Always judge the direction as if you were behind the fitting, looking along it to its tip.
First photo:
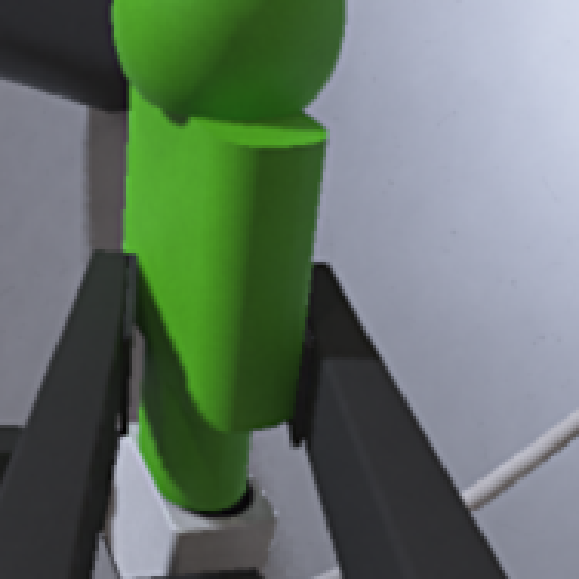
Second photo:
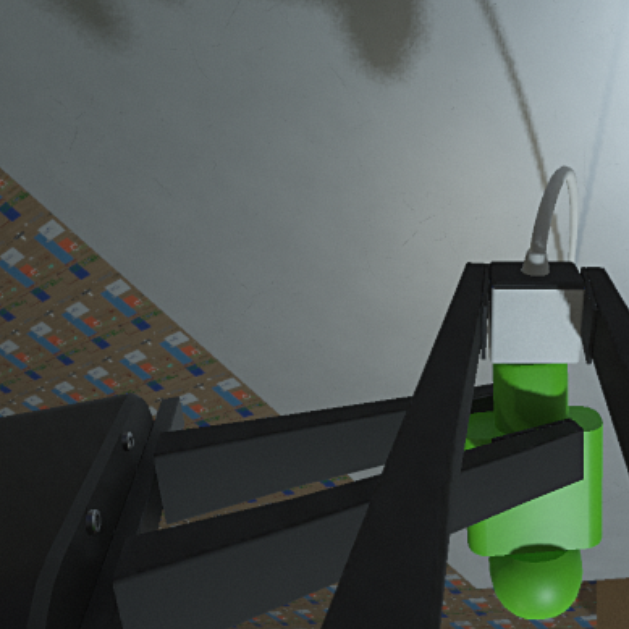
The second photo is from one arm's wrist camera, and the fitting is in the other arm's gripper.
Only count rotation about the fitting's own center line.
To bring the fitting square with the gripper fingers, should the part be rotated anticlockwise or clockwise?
Clockwise
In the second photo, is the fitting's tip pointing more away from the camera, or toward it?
Toward
